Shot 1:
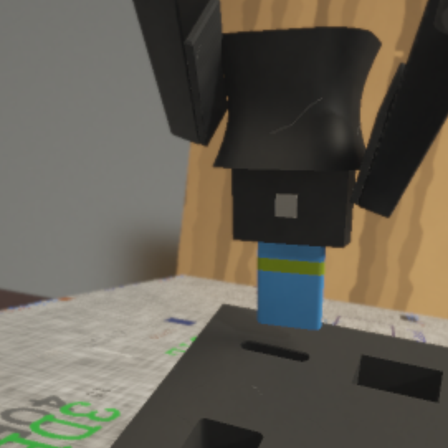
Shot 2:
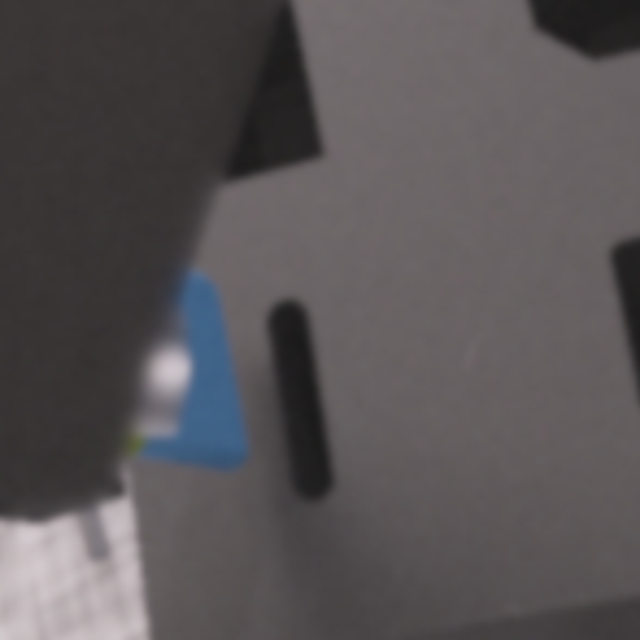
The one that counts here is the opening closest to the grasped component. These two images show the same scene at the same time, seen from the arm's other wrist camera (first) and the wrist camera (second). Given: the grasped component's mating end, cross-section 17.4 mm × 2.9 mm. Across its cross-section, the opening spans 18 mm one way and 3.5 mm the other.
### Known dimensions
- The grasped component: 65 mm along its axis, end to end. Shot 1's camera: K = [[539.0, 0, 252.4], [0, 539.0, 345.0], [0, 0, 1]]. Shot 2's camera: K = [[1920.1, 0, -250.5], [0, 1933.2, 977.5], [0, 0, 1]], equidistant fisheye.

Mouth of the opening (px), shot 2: (300, 399)
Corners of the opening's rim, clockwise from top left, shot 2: (266, 309), (303, 299), (334, 493), (296, 501)
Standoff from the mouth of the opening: 5.2 mm
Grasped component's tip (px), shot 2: (220, 373)
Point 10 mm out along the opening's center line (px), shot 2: (259, 366)
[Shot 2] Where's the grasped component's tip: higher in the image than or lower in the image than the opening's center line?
Higher
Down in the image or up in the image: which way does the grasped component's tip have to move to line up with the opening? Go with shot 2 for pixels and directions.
Down
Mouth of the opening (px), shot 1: (274, 350)
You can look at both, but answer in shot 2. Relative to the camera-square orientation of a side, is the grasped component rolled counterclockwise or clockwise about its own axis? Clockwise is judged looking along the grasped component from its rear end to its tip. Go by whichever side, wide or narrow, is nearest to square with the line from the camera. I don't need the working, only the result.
Counterclockwise
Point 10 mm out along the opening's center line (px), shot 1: (275, 318)
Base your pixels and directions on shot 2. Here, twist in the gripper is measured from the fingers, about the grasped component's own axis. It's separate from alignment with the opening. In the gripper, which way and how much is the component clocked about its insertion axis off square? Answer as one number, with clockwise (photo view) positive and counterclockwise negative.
5°
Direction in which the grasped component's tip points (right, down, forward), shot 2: [0.76, -0.10, 0.64]
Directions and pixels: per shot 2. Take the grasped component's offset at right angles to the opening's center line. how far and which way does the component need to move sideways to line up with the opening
5.3 mm right
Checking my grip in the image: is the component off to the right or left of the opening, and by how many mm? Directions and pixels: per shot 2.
Left, 5.3 mm
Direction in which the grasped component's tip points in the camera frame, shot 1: [-0.01, 0.94, 0.35]
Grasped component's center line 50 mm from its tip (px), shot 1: (295, 116)
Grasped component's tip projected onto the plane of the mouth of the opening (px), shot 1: (287, 341)
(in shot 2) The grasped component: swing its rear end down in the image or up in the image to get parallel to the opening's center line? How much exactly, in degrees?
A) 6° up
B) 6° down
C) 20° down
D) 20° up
A
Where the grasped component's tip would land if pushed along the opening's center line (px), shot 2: (242, 390)
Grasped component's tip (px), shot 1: (288, 325)
